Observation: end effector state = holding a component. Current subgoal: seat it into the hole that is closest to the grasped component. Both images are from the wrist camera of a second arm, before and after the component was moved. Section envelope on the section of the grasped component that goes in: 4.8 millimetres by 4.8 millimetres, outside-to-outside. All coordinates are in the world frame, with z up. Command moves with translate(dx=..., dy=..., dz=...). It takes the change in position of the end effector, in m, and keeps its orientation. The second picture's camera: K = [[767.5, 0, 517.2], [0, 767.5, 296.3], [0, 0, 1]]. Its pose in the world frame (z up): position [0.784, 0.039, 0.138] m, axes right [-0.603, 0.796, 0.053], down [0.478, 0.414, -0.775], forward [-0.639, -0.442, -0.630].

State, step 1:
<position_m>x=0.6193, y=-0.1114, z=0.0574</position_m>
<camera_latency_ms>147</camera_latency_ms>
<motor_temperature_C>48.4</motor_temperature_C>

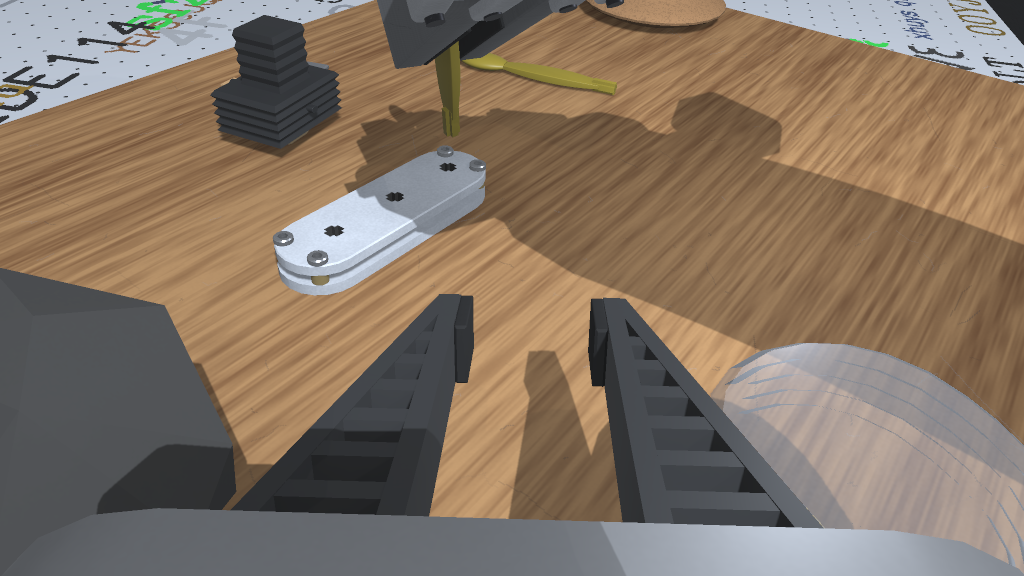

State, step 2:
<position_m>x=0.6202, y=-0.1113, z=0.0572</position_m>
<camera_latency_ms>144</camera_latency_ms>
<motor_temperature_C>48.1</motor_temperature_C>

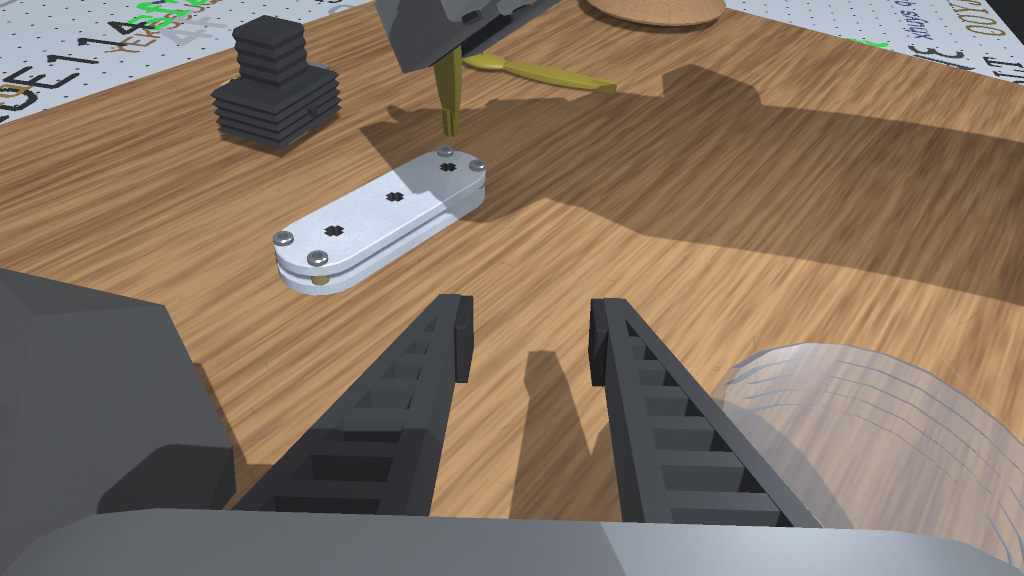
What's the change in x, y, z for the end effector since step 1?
x=0.0009, y=0.0001, z=-0.0002
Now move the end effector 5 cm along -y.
translate(dx=0.0000, dy=-0.0500, dz=0.0000)
